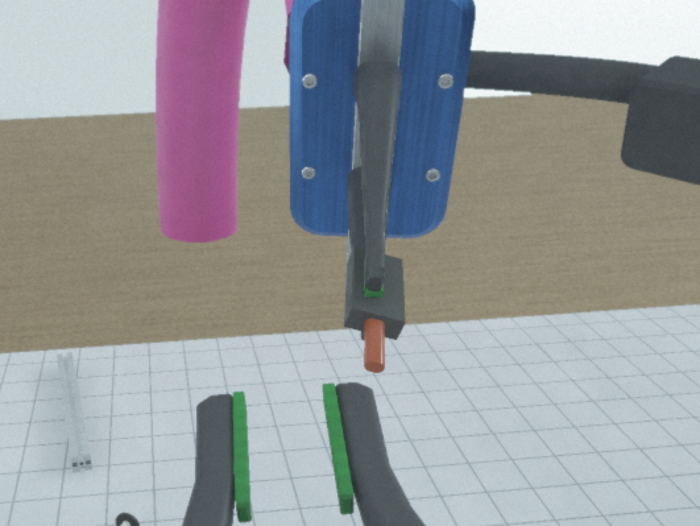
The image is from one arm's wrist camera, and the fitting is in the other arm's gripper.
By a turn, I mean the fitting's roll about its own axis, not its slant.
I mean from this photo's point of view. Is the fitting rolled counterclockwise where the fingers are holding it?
No

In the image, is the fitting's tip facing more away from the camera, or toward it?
Toward
